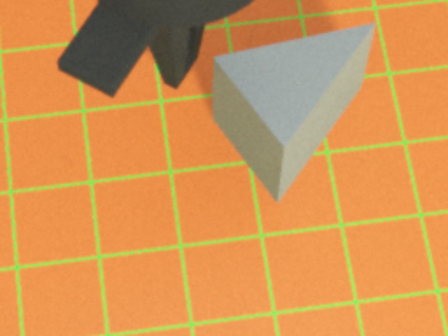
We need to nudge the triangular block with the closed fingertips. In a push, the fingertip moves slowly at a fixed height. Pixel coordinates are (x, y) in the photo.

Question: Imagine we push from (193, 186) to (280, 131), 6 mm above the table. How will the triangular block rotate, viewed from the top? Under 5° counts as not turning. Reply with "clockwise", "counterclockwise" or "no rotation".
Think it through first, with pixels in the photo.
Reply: In the photo, it goes mostly right.
The center of mass is at (287, 106). Projected to the push's height, it's at (285, 127).
The push's line passes through the center of mass.
Pushing right, through the center of mass, slides it with almost no turn.
Answer: no rotation
